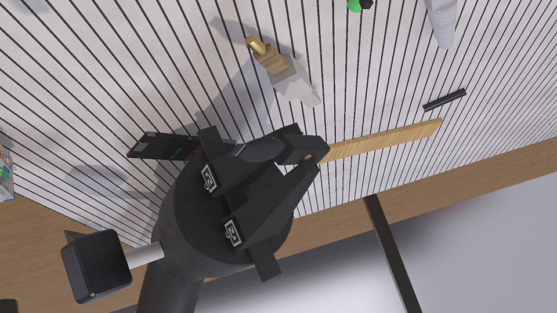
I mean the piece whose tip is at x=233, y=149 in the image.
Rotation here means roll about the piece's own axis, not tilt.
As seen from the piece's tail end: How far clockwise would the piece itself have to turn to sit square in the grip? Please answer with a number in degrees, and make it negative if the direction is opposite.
-17
